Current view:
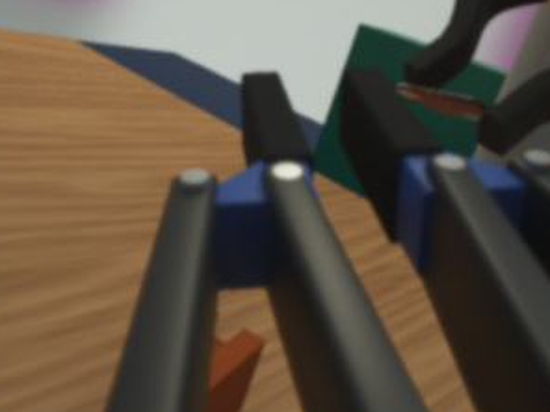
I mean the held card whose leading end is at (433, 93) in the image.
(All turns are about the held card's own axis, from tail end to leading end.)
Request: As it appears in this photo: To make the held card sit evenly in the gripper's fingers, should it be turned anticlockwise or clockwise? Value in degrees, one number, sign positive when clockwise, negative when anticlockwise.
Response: +20
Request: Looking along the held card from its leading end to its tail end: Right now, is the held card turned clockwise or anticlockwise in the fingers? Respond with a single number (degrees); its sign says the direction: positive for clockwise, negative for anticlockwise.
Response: -20
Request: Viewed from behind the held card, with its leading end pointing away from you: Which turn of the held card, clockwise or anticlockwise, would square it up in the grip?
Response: Anticlockwise
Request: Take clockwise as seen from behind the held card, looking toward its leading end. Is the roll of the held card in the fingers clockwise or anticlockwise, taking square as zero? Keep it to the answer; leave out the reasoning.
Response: Clockwise
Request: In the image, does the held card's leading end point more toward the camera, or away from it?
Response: Toward
